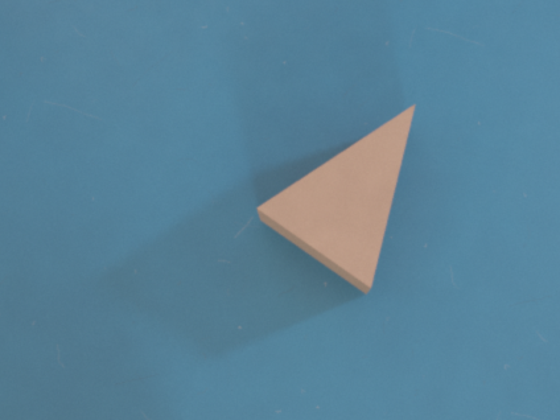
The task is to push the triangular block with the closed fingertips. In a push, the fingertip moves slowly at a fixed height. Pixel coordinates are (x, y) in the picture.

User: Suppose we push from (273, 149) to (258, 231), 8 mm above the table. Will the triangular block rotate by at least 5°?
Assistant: Yes
